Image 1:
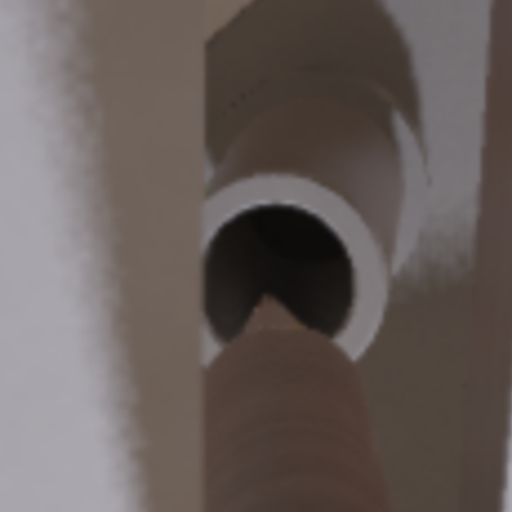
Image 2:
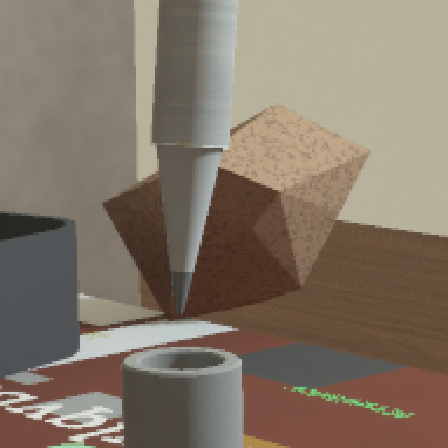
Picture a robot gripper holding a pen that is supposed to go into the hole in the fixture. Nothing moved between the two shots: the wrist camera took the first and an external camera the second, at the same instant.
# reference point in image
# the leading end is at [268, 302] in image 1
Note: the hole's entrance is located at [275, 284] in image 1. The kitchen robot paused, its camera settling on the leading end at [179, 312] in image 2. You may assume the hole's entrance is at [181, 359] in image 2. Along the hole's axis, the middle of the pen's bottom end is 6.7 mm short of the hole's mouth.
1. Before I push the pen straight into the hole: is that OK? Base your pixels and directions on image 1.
Not yet. Tilt the pen's back end 7° to the left and 3° toward the top of the picture, pivoting on its leading end. Then slide it straight in.
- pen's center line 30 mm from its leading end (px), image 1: [285, 448]
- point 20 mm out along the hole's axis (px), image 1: [248, 352]
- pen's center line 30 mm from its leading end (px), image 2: [192, 95]
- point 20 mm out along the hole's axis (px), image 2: [179, 217]
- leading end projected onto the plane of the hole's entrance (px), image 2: [179, 359]
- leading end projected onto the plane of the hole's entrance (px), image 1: [276, 281]
